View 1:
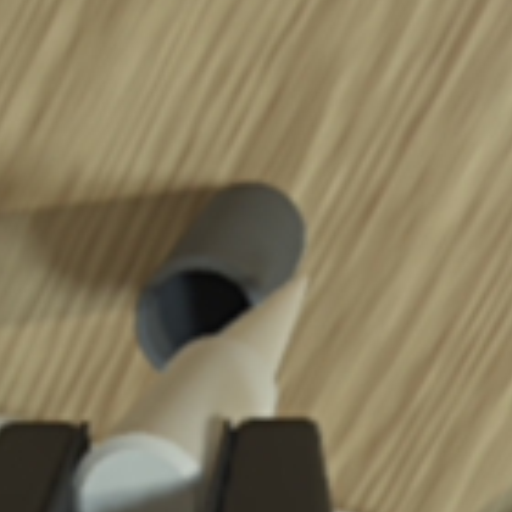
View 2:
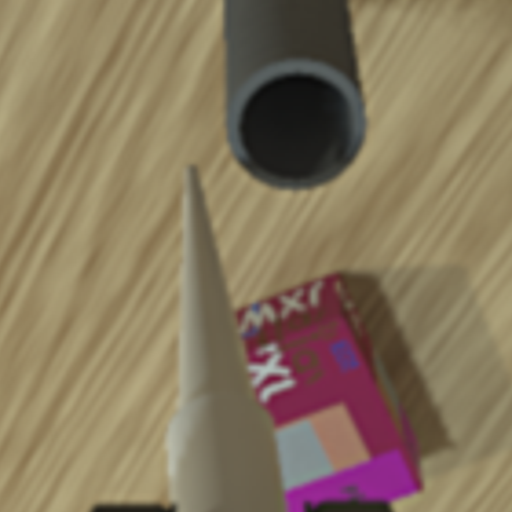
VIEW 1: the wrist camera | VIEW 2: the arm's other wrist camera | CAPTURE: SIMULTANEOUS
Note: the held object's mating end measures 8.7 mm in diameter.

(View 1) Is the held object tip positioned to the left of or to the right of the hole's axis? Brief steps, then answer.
Tip at (301, 280), hole at (200, 322)
Gap along the axis ≈ 0.2 mm
Pushed straight in, it lands at (301, 279)
Its miss has a component of 102.0 px to the right
Scale that way ≈ 7.98 px/mm
Offset = 102.0 / 7.98 = 12.8 mm
So: Right
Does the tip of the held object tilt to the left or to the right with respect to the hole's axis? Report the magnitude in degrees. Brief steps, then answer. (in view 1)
Tip at (301, 280)
50 mm back along its center line: (229, 378)
If it were straight, that would be at (259, 387)
The difference has a component of 29.6 px to the left
At about 10.16 px/mm, that's 29.6 / 10.16 = 2.9 mm
Its tail end leans asin(2.9 / 50) = 3° that way, so its tip points to the right
So: 3° right
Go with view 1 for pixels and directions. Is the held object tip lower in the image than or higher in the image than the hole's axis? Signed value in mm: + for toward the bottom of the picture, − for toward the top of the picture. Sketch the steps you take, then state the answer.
Tip at (301, 280), hole at (200, 322)
Gap along the axis ≈ 0.2 mm
Pushed straight in, it lands at (301, 279)
Its miss has a component of 43.4 px toward the top of the picture
Scale that way ≈ 7.82 px/mm
Offset = 43.4 / 7.82 = 5.5 mm
So: -5.5
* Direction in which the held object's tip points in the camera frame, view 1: [0.08, -0.28, 0.96]
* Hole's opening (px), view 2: (296, 127)
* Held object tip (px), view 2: (191, 170)
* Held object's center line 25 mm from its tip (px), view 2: (203, 277)
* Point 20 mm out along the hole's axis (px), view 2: (303, 207)
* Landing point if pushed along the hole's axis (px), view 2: (191, 170)
